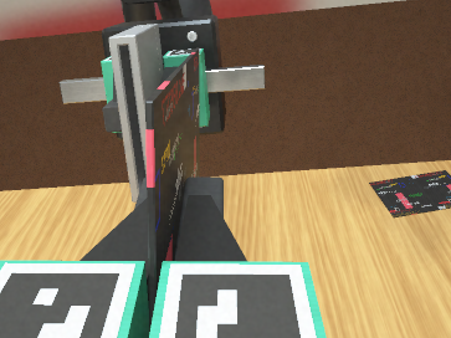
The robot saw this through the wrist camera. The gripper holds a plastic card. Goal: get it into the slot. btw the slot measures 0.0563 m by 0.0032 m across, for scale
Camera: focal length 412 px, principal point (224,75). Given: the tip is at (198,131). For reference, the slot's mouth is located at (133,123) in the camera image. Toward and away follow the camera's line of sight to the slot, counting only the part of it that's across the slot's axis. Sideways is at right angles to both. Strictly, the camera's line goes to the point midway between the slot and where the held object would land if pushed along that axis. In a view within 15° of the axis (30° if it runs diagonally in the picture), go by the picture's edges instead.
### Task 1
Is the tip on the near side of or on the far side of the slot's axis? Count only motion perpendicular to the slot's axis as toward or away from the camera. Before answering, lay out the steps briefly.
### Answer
Tip at (198,131), slot at (133,123)
Gap along the axis ≈ 14.7 mm
Pushed straight in, it lands at (201,117)
Its miss has a component of 33.4 px to the near side
Scale that way ≈ 2.65 px/mm
Offset = 33.4 / 2.65 = 12.6 mm
So: near side

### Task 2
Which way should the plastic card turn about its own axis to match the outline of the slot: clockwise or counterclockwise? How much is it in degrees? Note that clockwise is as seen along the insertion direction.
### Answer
counterclockwise, 5°

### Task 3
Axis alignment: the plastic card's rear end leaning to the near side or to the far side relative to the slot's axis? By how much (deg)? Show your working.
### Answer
Tip at (198,131)
50 mm back along its center line: (183,197)
If it were straight, that would be at (178,215)
The difference has a component of 17.9 px to the near side
At about 4.49 px/mm, that's 17.9 / 4.49 = 4.0 mm
Its rear end leans asin(4.0 / 50) = 5° that way, so its tip points to the far side
So: near side, 5°
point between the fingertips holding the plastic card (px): (184,196)
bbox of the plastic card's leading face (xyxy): [196, 52, 199, 206]
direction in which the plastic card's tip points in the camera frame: [0.00, -0.13, 0.99]
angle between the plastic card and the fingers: 14°
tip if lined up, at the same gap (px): (123,137)
